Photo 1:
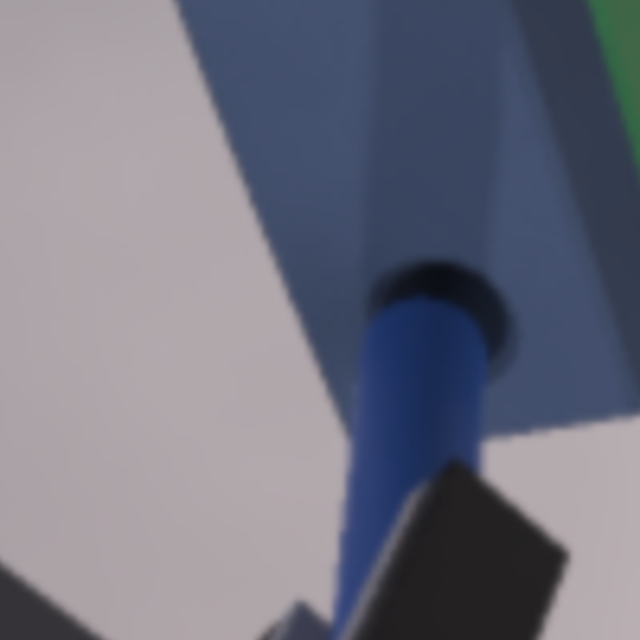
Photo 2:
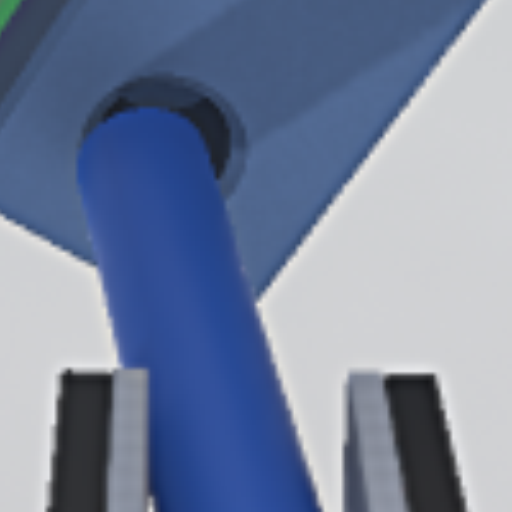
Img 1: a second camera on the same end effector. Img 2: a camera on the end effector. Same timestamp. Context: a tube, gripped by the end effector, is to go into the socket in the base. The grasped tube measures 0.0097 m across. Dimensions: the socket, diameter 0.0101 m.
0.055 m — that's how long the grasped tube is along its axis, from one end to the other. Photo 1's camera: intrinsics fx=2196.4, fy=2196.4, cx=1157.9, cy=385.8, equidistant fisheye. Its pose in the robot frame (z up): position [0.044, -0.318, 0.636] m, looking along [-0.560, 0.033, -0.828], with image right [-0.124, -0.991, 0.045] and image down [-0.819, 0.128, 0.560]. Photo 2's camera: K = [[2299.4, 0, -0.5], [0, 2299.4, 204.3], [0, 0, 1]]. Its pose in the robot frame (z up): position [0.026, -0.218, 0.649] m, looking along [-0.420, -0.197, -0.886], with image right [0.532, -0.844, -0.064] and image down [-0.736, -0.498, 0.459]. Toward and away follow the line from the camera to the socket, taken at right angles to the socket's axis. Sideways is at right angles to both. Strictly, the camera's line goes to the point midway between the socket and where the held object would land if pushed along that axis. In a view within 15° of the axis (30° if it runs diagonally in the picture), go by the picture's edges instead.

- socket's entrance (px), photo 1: (442, 325)
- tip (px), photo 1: (423, 353)
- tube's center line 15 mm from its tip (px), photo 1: (415, 465)
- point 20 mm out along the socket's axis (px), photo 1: (379, 481)
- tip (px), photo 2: (141, 164)
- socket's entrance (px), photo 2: (163, 151)
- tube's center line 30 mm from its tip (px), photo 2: (214, 427)
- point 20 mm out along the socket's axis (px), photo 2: (163, 284)
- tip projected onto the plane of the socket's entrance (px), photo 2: (142, 150)
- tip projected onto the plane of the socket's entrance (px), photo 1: (429, 337)

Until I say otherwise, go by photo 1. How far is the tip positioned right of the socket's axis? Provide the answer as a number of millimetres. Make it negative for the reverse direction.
-0.6

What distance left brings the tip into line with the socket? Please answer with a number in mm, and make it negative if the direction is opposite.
-0.6

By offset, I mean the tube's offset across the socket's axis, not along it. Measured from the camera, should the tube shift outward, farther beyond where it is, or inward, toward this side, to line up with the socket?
Inward

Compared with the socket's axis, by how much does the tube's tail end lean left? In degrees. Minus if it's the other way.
-10

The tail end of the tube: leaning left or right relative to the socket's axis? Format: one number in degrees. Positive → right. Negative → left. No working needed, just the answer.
10

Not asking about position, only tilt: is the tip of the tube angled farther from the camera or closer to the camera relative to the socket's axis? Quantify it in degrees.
farther, 6 degrees

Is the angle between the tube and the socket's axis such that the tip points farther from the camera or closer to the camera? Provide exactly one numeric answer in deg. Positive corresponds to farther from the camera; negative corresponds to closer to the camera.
6

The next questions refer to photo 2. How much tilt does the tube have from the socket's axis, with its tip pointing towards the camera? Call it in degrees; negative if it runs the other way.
7

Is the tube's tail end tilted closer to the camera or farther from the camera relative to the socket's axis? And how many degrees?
farther, 7 degrees

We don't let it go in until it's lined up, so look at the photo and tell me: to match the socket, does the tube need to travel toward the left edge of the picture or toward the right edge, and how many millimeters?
Toward the right edge, 1.6 mm
